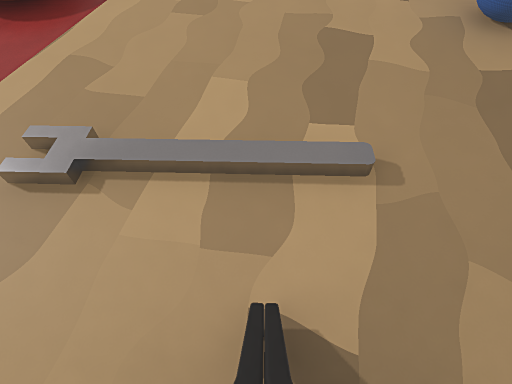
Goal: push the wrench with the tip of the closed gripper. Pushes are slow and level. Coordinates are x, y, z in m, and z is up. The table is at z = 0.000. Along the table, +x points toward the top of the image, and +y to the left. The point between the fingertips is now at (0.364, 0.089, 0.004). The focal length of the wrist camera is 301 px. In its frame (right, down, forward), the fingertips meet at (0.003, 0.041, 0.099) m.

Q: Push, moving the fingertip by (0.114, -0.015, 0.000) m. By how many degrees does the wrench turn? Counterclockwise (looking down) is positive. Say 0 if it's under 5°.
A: 29
